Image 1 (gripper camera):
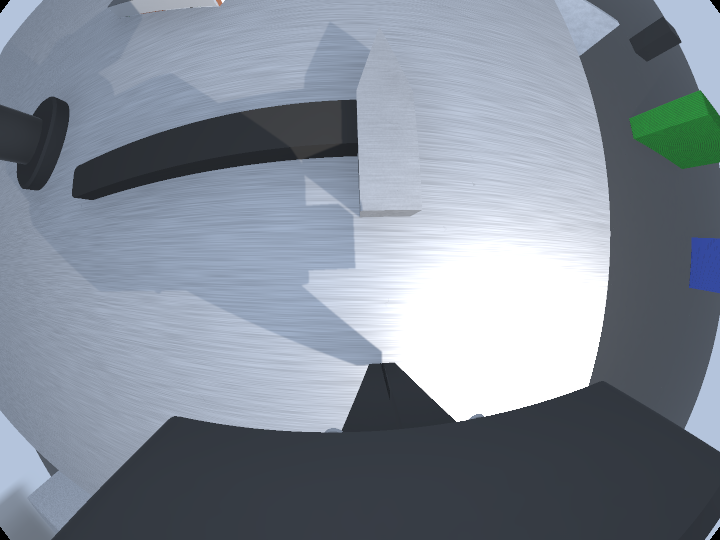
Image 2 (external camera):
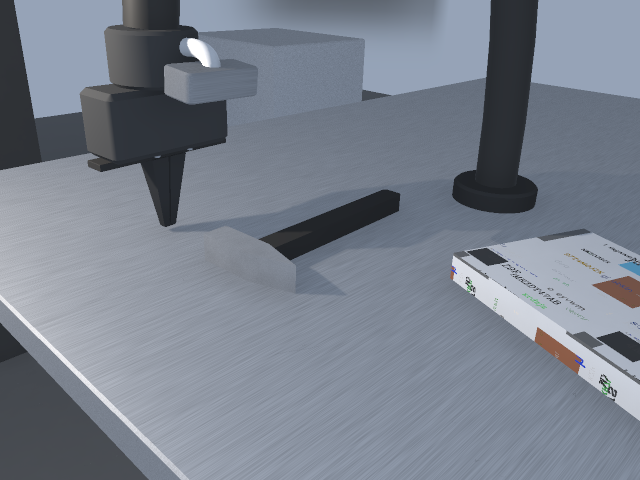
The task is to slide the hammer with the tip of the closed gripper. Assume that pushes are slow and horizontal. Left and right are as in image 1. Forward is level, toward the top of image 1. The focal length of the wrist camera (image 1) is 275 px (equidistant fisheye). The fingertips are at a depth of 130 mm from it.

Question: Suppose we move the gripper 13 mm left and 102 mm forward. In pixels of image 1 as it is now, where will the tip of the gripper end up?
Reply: [355, 156]

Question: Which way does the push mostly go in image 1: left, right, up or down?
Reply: up

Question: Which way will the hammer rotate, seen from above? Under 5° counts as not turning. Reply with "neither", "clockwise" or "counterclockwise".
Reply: neither

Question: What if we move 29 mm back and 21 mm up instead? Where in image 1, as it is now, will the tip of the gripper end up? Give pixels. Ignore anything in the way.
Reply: [383, 439]

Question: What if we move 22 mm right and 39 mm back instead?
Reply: [419, 427]

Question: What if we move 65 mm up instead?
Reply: [400, 459]
